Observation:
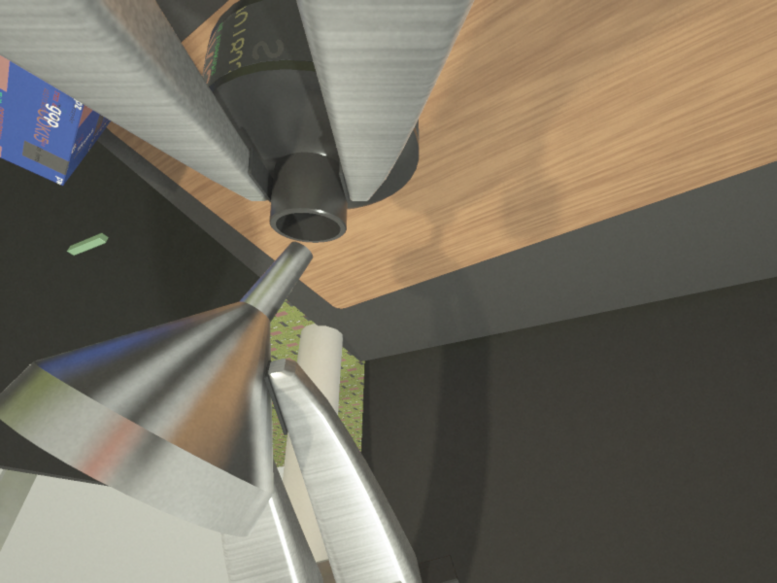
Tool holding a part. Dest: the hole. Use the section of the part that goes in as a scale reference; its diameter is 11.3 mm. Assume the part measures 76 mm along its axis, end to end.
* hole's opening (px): (308, 227)
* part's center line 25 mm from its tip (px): (257, 308)
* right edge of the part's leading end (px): (313, 257)
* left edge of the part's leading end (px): (290, 244)
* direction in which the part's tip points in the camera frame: [0.43, -0.76, 0.48]
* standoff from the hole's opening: 5.7 mm
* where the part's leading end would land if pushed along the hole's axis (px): (302, 235)
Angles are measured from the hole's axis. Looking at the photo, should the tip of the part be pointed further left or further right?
It should be pointed further left.
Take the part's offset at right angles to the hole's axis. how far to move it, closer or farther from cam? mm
closer, 6.8 mm
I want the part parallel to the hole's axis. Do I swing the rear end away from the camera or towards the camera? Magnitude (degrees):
10° away
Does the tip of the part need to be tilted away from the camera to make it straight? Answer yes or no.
no
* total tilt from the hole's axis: 30°
